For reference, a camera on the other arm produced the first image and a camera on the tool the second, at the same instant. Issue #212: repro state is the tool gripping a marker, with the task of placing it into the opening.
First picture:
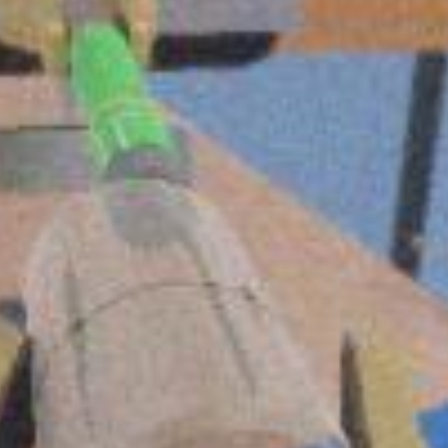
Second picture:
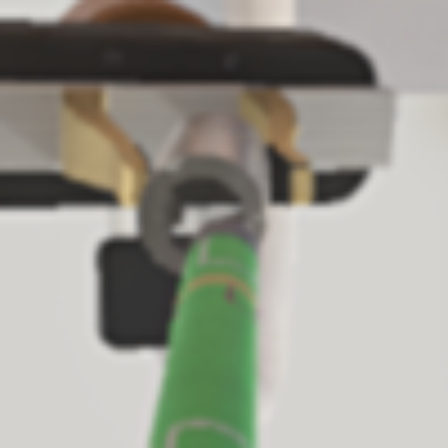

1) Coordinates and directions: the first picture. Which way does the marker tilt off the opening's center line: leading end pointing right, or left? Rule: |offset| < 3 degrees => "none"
none
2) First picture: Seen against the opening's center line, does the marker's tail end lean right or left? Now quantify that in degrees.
1 degree right
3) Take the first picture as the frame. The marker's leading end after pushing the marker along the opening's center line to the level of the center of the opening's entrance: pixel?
[179, 272]
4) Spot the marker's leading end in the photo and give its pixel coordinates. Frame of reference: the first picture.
[155, 212]
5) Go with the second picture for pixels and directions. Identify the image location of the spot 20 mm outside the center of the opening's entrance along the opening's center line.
[195, 245]
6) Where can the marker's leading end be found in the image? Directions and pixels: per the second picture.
[224, 248]
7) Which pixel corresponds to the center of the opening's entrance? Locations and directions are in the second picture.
[202, 217]
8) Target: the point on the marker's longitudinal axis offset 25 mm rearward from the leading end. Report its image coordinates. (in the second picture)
[219, 293]
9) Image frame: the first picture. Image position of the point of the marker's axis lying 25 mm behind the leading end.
[134, 155]
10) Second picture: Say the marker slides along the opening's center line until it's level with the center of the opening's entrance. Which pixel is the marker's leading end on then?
[229, 220]
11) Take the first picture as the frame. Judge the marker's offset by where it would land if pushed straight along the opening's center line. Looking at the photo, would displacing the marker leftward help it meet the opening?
Yes
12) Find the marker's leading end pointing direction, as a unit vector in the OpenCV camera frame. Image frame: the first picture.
[0.23, 0.31, -0.92]
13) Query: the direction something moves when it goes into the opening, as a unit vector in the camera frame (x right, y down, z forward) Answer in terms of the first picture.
[0.25, 0.30, -0.92]
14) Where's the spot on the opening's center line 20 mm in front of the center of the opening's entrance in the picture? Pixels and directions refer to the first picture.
[116, 219]
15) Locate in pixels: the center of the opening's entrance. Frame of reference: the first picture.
[135, 279]
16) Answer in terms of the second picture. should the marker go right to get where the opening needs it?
no
